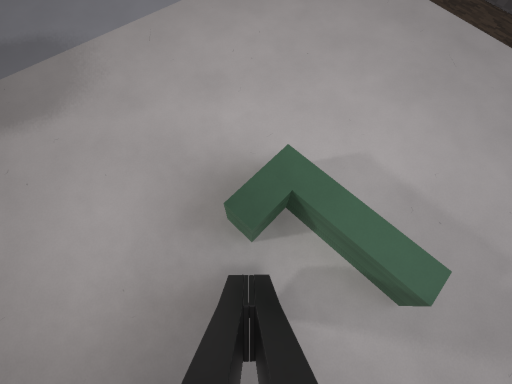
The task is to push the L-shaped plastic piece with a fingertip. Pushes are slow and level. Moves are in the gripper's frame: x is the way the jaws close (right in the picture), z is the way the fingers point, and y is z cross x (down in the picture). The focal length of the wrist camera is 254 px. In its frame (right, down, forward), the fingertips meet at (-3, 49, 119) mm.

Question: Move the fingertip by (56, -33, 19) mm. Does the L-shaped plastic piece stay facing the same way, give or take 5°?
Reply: No.
